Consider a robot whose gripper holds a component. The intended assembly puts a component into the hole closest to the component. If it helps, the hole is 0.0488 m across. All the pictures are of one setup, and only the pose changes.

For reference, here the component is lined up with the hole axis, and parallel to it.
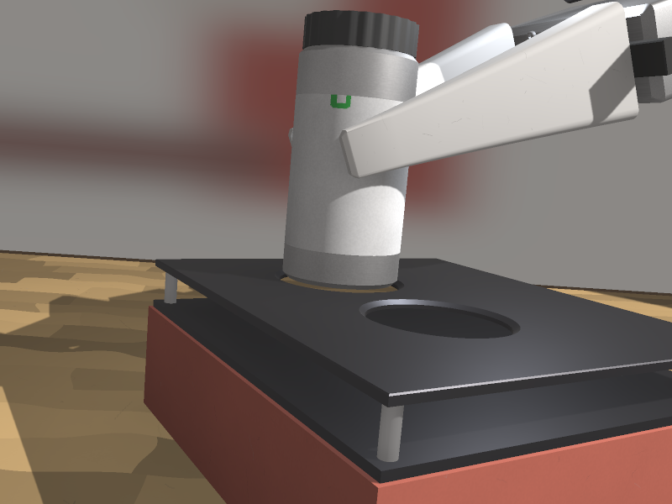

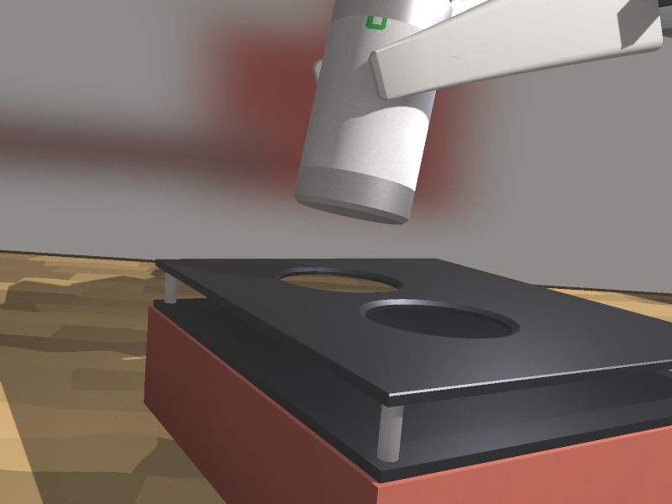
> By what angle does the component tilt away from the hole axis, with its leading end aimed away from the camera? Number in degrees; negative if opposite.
-9
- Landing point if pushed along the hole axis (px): [344, 280]
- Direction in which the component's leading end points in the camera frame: [-0.21, 0.98, -0.02]

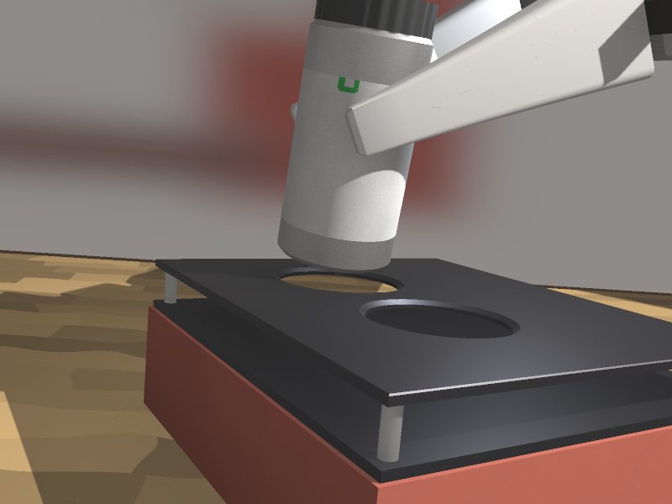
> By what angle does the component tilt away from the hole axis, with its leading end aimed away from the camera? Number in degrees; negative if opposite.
+9
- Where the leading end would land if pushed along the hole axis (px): [331, 277]
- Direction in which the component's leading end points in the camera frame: [-0.17, 0.94, 0.29]

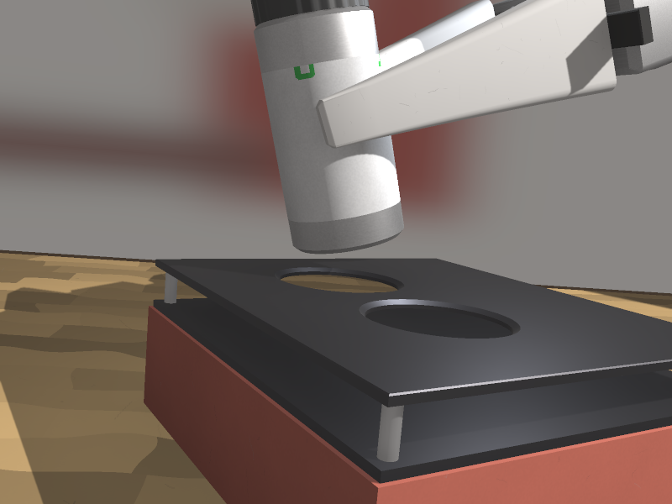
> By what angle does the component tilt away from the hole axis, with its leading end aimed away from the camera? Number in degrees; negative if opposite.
+6
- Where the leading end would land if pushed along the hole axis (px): [345, 276]
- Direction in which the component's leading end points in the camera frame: [0.16, 0.96, 0.24]

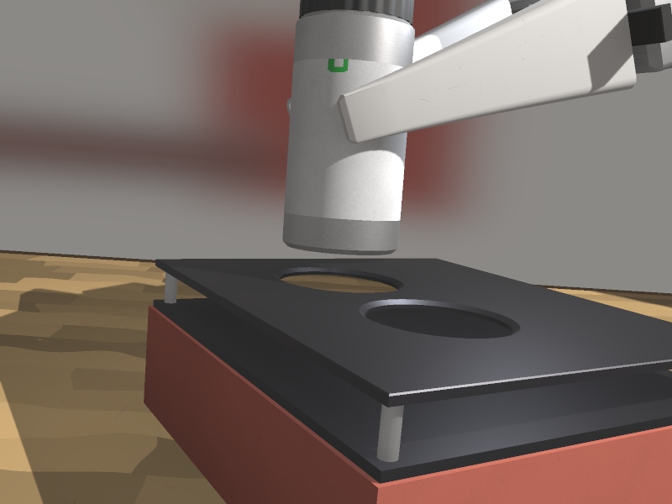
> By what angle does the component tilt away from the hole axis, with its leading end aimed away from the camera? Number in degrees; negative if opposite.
-2
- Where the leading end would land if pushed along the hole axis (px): [337, 278]
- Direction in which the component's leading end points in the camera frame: [-0.07, 0.99, 0.11]

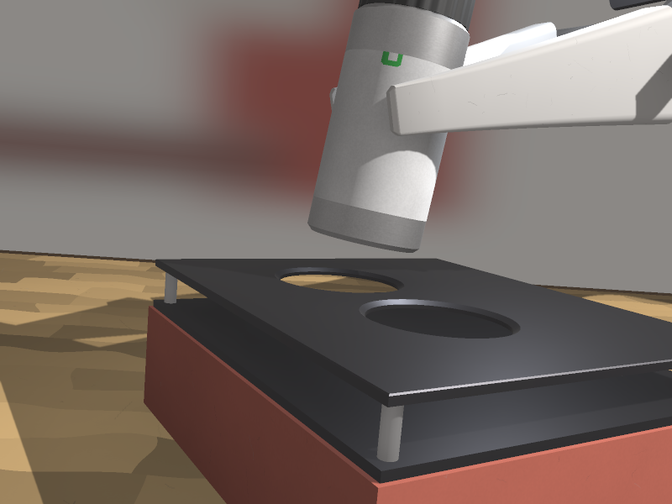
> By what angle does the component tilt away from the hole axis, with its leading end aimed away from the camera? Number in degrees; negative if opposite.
-2
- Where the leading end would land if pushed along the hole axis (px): [358, 279]
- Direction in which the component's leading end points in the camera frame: [-0.22, 0.97, 0.10]

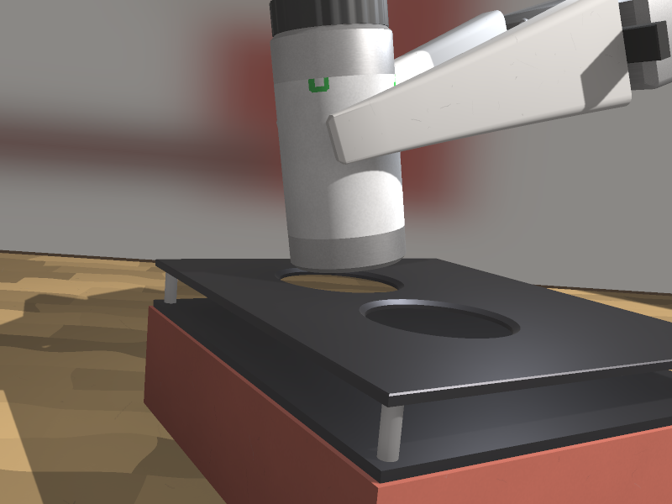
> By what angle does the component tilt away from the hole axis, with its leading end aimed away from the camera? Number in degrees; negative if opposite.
+3
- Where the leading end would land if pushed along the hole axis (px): [346, 280]
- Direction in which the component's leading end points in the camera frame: [0.08, 0.98, 0.19]
